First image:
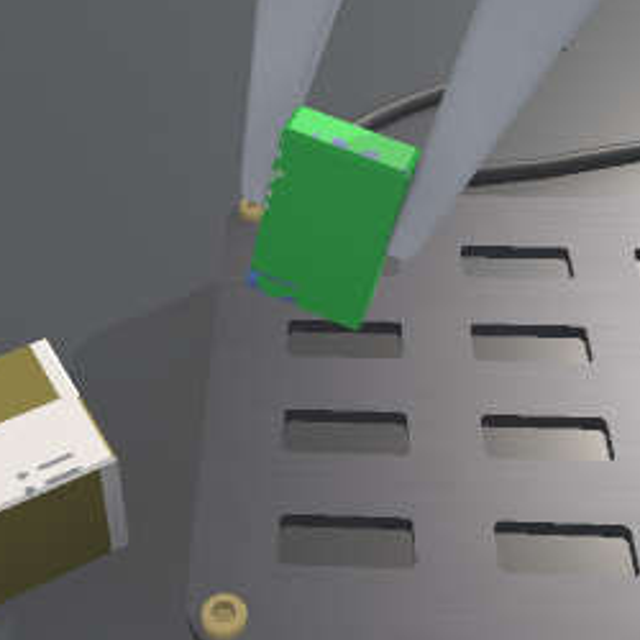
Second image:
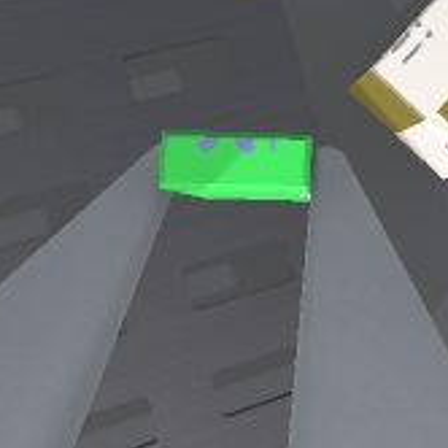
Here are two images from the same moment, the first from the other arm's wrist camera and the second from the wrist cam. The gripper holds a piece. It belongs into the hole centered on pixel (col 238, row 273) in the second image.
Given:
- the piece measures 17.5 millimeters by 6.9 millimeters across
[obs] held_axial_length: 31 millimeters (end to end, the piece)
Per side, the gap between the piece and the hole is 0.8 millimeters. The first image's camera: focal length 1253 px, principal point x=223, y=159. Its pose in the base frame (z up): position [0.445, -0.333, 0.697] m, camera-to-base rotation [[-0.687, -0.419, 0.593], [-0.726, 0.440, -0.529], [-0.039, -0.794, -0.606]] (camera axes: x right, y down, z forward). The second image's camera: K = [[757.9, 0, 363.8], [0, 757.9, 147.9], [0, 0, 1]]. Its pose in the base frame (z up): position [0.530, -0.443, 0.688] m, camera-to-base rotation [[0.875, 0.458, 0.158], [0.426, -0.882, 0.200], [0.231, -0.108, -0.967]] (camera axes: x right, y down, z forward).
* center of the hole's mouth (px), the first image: x=344, y=339
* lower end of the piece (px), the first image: x=307, y=296
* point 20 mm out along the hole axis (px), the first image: x=347, y=248
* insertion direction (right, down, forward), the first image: [0.04, 0.79, 0.61]
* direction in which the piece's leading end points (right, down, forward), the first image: [-0.15, 0.75, 0.65]
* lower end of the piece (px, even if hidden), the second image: x=260, y=177
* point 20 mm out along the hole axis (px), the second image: x=247, y=279
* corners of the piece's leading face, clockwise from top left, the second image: x=208, y=156, x=314, y=160, x=313, y=198, x=206, y=195
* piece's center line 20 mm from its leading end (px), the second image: x=245, y=167
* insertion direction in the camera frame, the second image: [-0.23, 0.11, 0.97]
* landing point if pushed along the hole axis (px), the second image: x=248, y=186
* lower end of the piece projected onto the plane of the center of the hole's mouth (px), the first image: x=307, y=406
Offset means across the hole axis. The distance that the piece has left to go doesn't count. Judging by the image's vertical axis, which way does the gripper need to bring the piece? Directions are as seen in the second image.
Down
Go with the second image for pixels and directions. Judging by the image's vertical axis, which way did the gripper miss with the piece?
Up
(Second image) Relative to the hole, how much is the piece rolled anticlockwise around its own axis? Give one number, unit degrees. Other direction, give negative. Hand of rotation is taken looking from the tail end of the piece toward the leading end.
-18.1
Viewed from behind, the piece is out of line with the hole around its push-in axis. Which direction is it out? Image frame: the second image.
Clockwise
